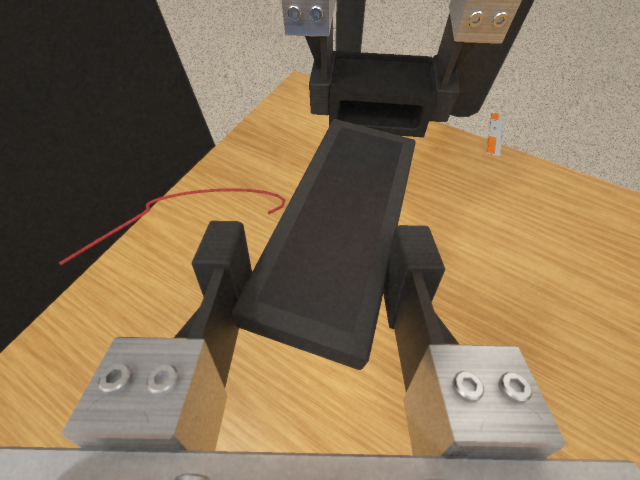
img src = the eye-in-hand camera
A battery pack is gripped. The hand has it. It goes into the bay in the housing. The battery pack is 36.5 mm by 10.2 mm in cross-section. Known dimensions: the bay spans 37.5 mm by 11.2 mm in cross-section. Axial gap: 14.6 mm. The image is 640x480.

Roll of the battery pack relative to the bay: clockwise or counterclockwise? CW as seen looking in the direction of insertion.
Clockwise

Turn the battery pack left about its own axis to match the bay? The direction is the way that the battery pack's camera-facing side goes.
Yes

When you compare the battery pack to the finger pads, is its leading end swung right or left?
Right

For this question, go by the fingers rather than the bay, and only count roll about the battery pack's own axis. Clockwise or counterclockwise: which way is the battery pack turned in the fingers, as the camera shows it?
clockwise

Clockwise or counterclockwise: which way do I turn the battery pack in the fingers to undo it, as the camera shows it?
counterclockwise

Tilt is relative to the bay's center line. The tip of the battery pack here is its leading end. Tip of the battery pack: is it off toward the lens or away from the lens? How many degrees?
Away from the lens, 2°

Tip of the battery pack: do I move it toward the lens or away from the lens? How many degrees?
Toward the lens, 2°

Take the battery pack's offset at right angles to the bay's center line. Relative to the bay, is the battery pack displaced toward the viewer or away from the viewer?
Away from the viewer

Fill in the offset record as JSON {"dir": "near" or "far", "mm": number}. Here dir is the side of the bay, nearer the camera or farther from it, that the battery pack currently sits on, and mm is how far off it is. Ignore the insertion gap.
{"dir": "far", "mm": 2.1}

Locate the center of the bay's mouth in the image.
x=379, y=115

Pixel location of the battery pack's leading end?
x=371, y=138

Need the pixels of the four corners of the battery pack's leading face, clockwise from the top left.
x=333, y=118, x=415, y=140, x=408, y=158, x=331, y=137

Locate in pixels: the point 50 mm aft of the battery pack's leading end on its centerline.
x=341, y=221

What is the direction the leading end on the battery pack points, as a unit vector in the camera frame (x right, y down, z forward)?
[0.30, -0.75, 0.59]

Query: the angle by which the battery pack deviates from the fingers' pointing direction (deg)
20 deg

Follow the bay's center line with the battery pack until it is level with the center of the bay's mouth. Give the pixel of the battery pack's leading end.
x=372, y=119

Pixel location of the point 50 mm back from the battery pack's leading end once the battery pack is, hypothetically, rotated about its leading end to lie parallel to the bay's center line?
x=368, y=227
